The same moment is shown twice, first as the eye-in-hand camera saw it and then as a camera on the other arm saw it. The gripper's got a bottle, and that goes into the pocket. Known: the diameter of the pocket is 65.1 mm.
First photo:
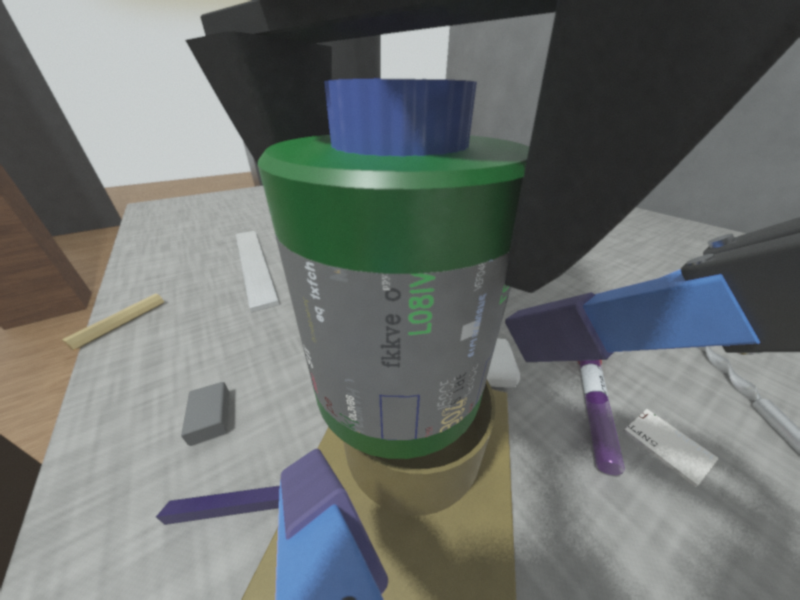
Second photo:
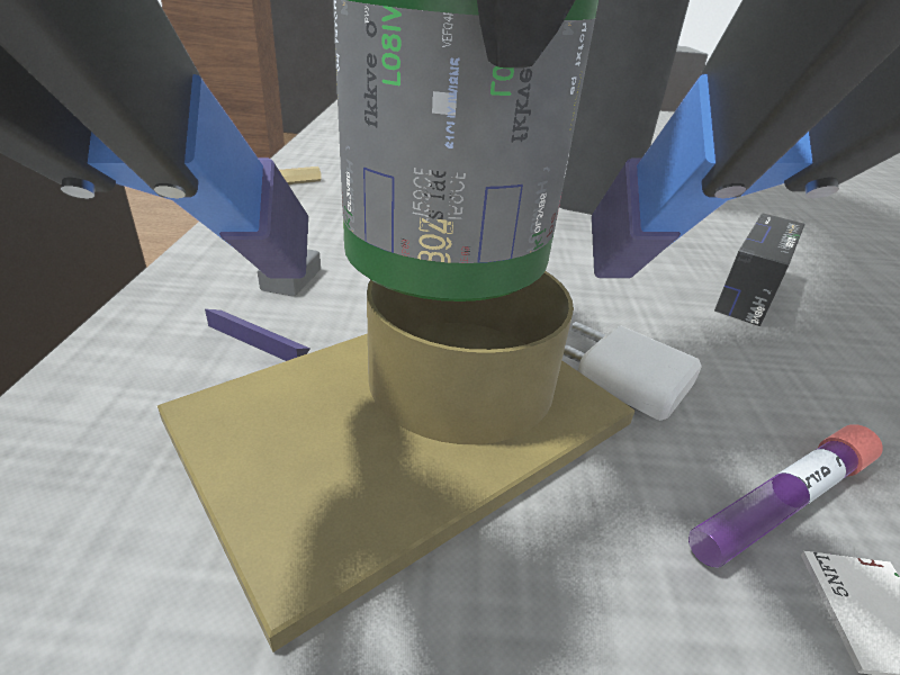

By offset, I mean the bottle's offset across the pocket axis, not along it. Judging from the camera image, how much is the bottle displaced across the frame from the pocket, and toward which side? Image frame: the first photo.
7.3 mm toward the left

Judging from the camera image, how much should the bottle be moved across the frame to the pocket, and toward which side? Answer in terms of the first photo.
7.3 mm toward the right

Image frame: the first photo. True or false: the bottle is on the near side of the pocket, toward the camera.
True
